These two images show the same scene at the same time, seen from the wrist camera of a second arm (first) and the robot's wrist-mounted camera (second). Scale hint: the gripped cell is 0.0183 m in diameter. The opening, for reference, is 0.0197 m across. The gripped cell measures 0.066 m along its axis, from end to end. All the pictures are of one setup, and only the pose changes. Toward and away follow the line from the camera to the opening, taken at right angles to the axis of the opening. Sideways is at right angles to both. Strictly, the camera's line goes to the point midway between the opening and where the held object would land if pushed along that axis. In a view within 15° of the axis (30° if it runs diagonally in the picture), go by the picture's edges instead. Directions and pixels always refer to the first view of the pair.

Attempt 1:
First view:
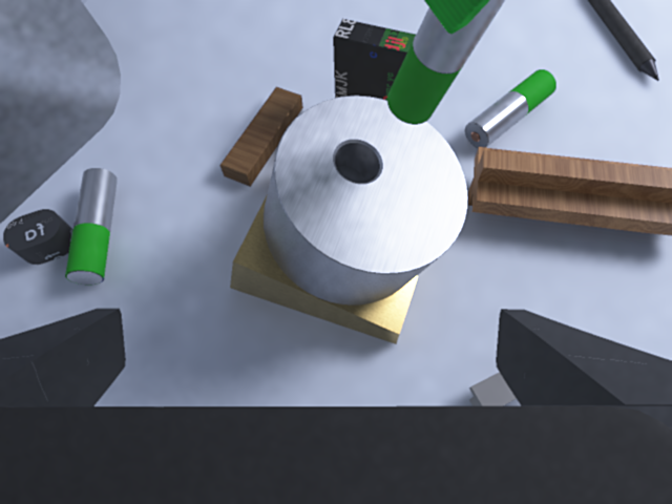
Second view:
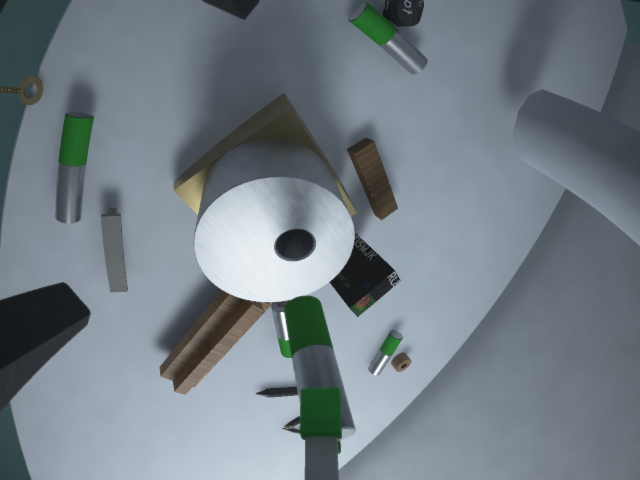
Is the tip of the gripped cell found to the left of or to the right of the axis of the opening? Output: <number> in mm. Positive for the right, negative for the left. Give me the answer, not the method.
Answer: 7.2
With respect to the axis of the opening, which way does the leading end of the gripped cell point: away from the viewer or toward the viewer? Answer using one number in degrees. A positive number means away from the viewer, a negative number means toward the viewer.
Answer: 2
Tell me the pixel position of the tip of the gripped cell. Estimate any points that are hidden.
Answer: (409, 104)
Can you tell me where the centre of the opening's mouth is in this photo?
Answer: (358, 161)
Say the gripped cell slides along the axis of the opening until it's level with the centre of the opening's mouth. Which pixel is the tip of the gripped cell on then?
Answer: (385, 146)

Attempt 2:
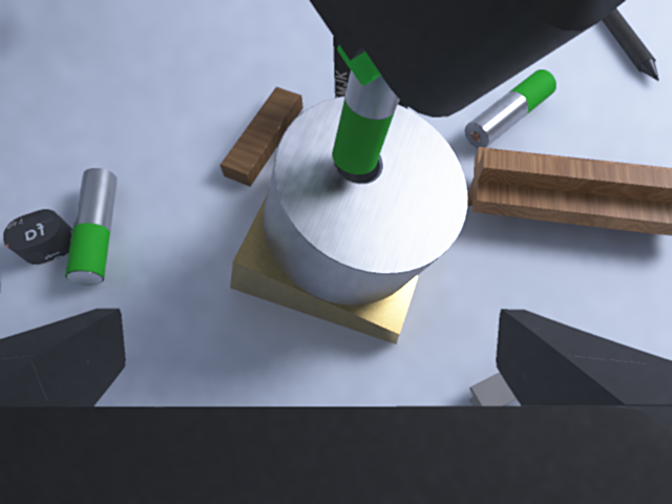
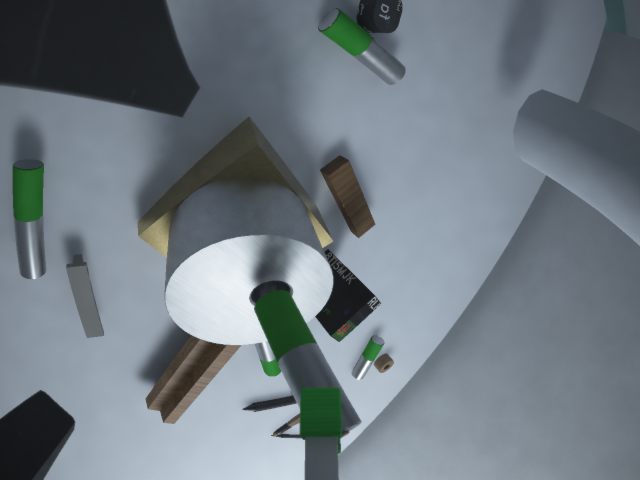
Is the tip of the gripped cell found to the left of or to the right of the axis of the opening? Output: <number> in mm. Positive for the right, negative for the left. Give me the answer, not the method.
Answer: -2.1
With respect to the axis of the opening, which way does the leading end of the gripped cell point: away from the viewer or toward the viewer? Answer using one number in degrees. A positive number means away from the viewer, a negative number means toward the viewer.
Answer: -9
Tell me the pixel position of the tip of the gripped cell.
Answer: (354, 157)
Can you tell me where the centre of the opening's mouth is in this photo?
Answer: (358, 161)
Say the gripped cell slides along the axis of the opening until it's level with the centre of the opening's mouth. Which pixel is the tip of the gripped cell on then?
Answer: (348, 168)

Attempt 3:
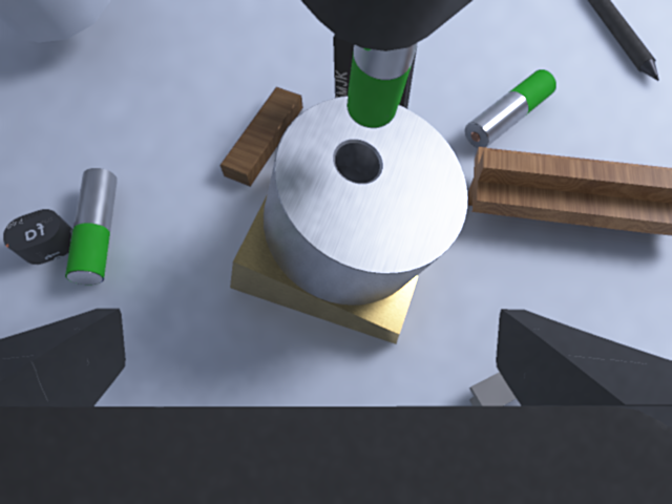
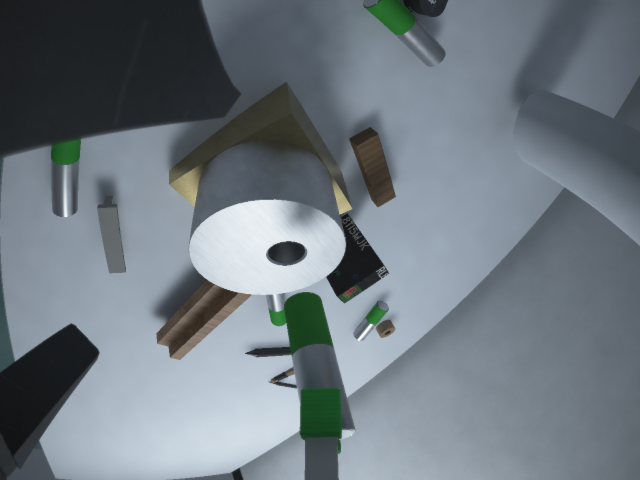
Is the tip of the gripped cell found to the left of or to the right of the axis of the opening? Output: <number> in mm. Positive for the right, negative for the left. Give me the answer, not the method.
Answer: -4.6
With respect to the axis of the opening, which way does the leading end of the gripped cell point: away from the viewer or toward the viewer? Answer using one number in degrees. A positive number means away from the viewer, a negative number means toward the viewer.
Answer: 9
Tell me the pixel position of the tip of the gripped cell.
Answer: (371, 106)
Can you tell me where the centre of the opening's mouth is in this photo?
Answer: (358, 161)
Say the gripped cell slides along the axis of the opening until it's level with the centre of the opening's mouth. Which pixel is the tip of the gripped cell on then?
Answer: (350, 152)
